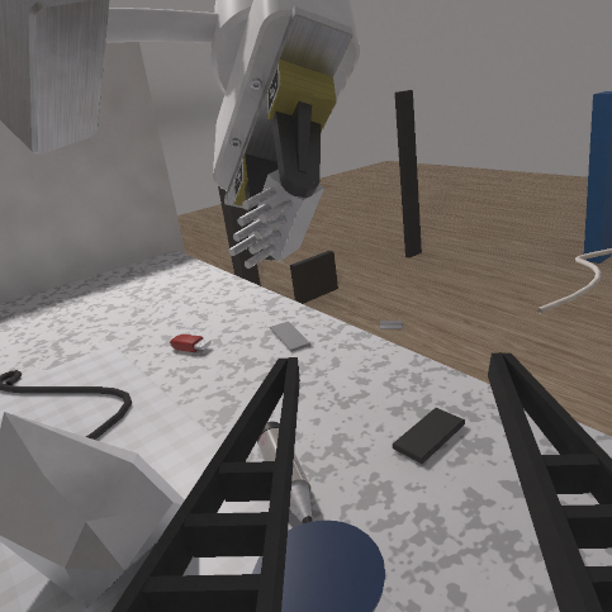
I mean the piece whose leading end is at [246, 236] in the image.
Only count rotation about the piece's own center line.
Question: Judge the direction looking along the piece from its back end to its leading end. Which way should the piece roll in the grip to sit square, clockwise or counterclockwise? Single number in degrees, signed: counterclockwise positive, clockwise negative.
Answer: 7
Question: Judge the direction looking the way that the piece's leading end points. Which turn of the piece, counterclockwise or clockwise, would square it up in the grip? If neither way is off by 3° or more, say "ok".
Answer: Counterclockwise
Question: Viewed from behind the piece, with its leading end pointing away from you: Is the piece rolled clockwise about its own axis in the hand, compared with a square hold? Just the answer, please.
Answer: Yes
